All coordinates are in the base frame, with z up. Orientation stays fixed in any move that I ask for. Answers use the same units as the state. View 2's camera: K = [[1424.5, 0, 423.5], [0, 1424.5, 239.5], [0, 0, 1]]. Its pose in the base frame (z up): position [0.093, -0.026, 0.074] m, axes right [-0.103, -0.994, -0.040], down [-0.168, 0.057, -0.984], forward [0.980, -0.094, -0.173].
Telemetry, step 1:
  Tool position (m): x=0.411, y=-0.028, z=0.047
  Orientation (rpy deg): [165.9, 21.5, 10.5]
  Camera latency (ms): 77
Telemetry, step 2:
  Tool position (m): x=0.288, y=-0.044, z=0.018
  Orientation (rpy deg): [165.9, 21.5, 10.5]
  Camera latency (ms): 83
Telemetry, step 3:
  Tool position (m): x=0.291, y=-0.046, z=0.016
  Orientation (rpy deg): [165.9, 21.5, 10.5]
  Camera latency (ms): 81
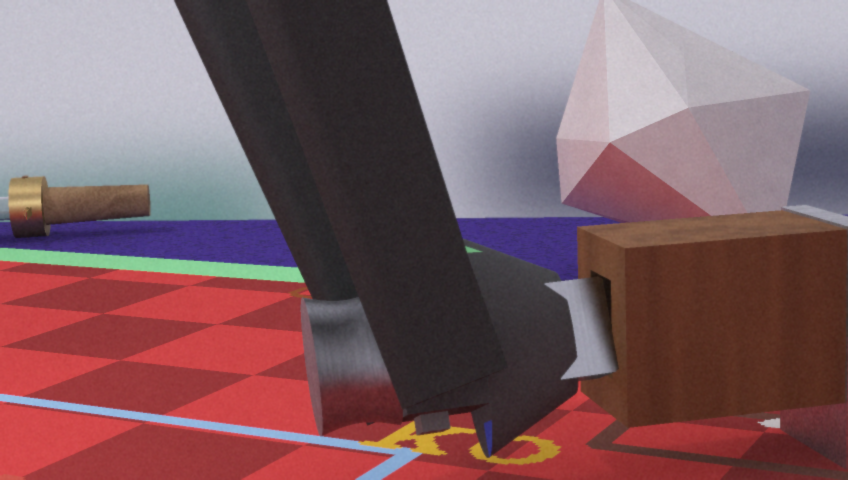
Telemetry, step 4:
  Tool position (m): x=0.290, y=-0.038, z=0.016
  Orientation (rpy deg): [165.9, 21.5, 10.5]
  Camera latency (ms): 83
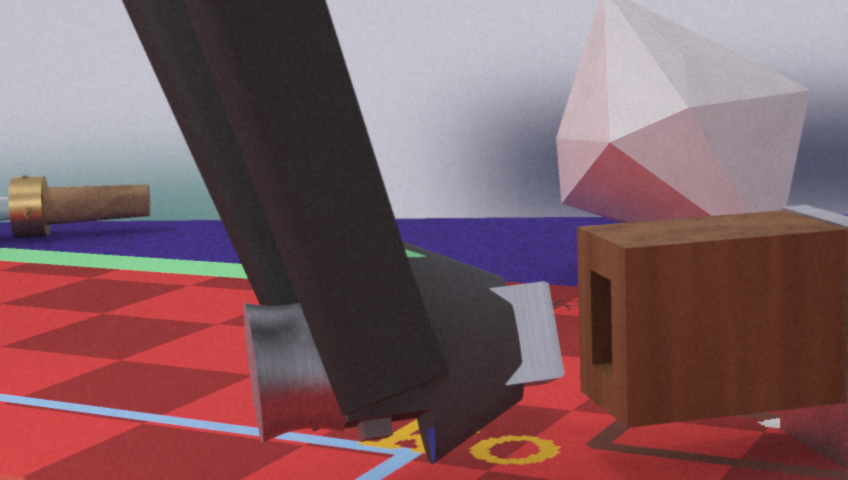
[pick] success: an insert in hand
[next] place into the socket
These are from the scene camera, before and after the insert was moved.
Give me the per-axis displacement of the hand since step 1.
x=-0.121, y=-0.010, z=-0.031

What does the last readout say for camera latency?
83 ms

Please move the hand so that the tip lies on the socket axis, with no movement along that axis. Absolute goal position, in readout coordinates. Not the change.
x=0.292, y=-0.038, z=0.016
